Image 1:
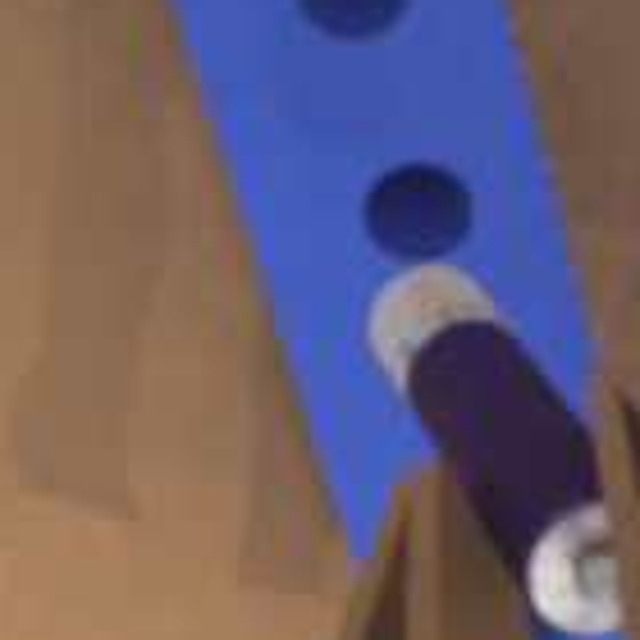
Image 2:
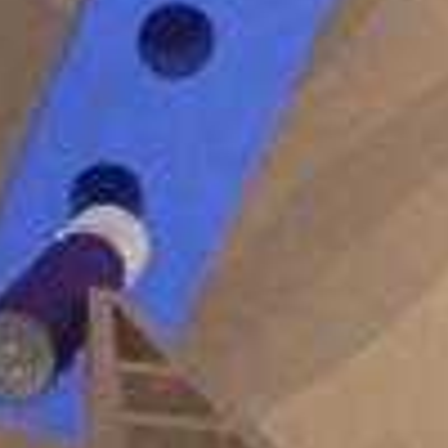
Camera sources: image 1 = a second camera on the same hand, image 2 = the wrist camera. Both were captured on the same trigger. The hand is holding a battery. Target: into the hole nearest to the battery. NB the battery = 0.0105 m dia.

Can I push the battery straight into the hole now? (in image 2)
Not yet. Tilt the battery's rear end 14° right and 3° to the far side, pivoting on its tip. Then slide it straight in.
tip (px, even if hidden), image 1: (427, 320)
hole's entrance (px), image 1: (418, 213)
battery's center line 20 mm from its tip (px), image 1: (493, 416)
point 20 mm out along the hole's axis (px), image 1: (427, 315)
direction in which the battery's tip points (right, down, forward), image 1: [-0.19, -0.24, 0.95]
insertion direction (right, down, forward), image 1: [0.03, -0.37, 0.93]
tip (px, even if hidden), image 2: (108, 244)
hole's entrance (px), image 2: (106, 199)
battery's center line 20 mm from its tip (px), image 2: (68, 289)
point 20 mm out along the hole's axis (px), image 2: (108, 242)
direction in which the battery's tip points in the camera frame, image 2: [0.32, -0.23, 0.92]
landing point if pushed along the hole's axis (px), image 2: (106, 199)
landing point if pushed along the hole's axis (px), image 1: (418, 213)
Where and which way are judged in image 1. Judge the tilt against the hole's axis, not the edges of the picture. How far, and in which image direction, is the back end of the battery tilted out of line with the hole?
13° to the right
